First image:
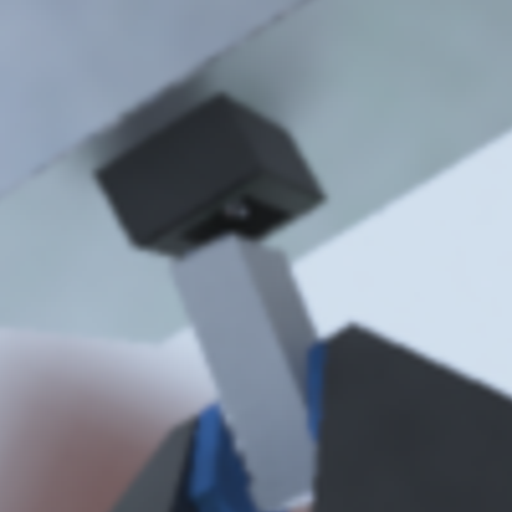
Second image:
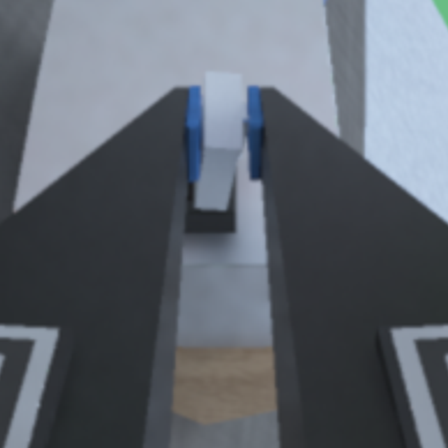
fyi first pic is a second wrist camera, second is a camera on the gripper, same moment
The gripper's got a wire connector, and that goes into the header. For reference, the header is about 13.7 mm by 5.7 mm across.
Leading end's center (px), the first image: [227, 255]
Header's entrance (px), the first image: [237, 225]
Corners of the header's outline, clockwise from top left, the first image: [174, 237], [245, 193], [295, 214], [231, 254]
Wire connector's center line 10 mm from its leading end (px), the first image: [281, 388]
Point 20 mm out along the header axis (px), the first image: [374, 471]
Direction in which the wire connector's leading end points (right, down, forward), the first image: [-0.38, -0.91, 0.16]
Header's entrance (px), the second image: [205, 166]
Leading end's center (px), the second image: [210, 176]
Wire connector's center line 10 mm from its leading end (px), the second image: [217, 140]
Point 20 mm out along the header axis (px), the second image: [203, 90]
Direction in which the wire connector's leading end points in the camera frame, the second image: [-0.12, 0.69, 0.71]
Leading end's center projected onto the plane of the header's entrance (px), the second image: [210, 184]
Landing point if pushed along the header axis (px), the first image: [211, 227]

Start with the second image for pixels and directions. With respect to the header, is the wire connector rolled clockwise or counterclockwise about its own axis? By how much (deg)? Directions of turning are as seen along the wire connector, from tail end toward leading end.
0°

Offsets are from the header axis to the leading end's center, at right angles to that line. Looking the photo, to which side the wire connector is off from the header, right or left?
Right

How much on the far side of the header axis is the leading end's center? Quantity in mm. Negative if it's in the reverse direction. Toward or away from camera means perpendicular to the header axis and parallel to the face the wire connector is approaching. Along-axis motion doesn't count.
-4

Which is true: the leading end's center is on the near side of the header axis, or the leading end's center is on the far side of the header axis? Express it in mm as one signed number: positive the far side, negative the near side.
-4

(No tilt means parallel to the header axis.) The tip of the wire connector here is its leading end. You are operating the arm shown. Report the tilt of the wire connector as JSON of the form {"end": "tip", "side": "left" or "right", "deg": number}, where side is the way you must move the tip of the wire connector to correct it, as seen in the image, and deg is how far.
{"end": "tip", "side": "right", "deg": 7}

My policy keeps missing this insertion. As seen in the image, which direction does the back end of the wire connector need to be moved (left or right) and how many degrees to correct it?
Left, 7 degrees
